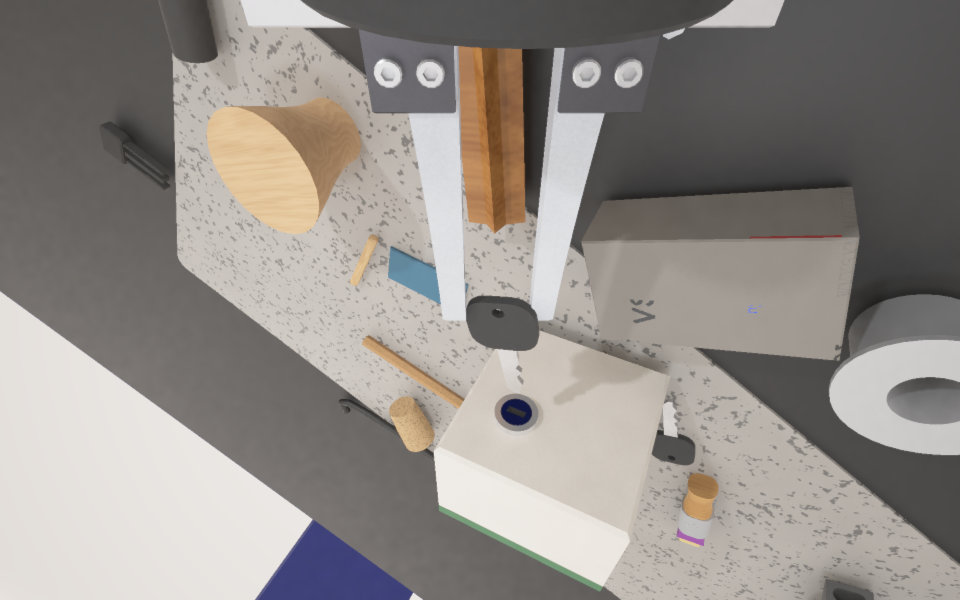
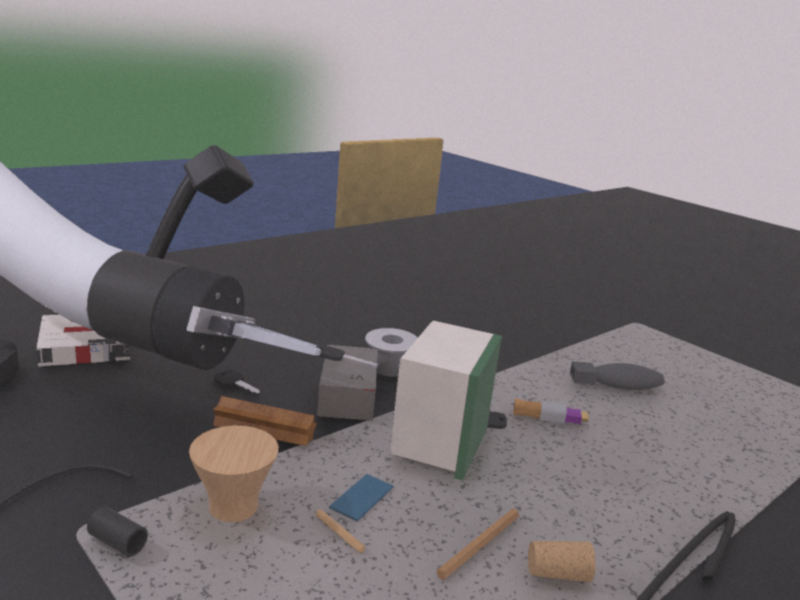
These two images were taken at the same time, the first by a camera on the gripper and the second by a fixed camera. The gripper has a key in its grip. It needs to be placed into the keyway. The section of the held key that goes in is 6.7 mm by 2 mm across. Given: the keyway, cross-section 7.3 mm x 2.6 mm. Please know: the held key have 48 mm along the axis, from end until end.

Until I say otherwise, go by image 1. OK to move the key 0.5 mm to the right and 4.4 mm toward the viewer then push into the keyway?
Not yet. That move goes the wrong way. Tilt the key's tail end 11 degrees to the right and 4 degrees away from the viewer, pivoting on its tip. Roll it 10 degrees clockwise, as seen from its tail end. Move the key 0.5 mm to the right and 4.4 mm away from the viewer. Then guide it straight in.

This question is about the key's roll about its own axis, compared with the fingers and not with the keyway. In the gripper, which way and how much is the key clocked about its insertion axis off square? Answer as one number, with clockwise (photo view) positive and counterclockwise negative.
15°

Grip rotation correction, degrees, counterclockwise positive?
+15°
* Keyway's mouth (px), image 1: (516, 411)
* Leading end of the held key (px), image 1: (517, 390)
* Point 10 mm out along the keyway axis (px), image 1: (518, 397)
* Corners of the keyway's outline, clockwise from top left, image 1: (509, 406), (526, 412), (523, 417), (506, 410)
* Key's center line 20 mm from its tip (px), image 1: (510, 357)
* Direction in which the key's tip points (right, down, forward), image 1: [0.18, 0.69, 0.70]
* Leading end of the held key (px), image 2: (377, 365)
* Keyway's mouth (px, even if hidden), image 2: (402, 378)
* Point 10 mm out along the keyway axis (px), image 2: (389, 374)
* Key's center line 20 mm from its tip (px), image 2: (351, 358)
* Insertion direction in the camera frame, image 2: [0.94, 0.20, -0.27]
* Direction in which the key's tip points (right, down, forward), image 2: [0.96, 0.25, -0.08]
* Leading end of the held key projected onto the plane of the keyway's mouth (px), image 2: (403, 372)
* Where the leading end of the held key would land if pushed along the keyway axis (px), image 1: (513, 421)

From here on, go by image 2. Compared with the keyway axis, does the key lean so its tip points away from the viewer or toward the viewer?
Away

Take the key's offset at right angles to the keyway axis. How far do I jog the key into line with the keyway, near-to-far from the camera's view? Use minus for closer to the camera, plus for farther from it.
+1.4 mm
